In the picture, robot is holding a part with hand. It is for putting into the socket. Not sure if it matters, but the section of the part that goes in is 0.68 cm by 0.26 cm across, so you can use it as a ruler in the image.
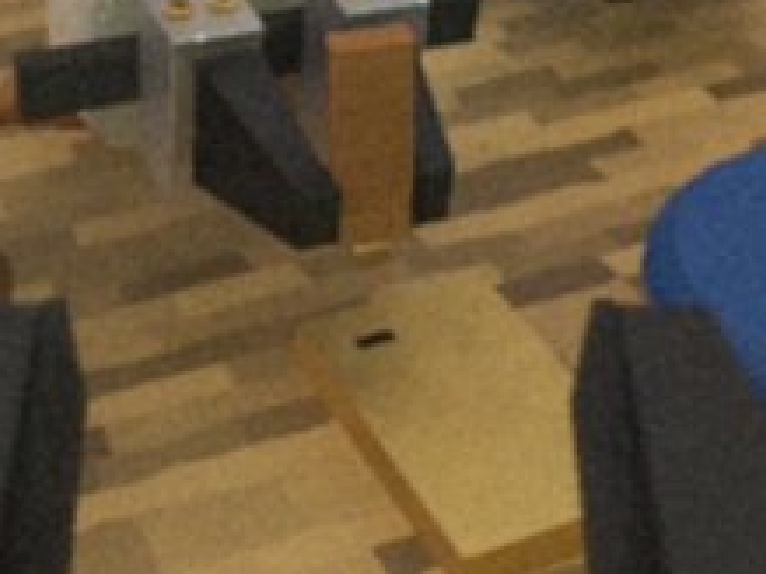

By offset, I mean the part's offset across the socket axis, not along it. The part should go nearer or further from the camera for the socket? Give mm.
Nearer, 1.6 mm.
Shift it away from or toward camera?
Toward
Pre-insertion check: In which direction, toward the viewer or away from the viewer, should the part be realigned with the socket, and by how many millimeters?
Toward the viewer, 1.6 mm
